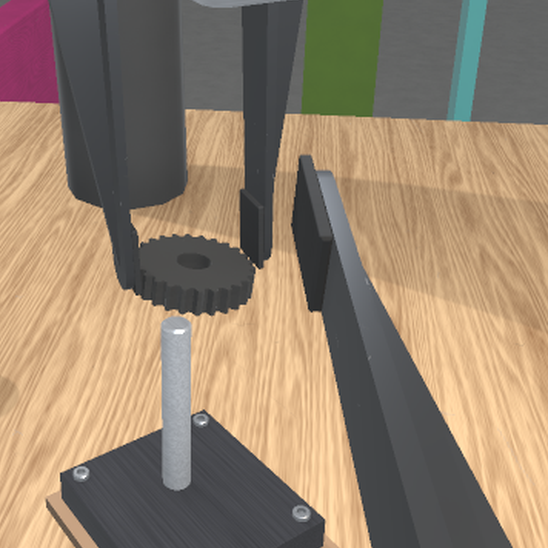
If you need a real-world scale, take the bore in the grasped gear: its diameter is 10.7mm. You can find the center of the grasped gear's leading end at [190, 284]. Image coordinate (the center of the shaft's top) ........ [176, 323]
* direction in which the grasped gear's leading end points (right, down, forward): [-0.09, 0.92, 0.38]
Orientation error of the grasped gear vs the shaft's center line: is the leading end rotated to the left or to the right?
left
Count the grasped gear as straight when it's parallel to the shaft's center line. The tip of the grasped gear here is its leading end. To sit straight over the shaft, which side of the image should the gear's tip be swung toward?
Right
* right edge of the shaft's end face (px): [188, 323]
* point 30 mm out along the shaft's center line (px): [175, 237]
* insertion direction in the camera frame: [0.01, 0.91, 0.41]
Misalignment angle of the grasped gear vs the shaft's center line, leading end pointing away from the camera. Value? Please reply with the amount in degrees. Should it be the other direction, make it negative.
-2
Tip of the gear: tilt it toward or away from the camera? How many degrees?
Away, 2°
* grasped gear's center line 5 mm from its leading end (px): [192, 269]
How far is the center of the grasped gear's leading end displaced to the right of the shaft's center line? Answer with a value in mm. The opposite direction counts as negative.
4.6
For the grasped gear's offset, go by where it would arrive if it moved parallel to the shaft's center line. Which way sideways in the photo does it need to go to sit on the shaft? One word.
left
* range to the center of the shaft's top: 27.0 cm
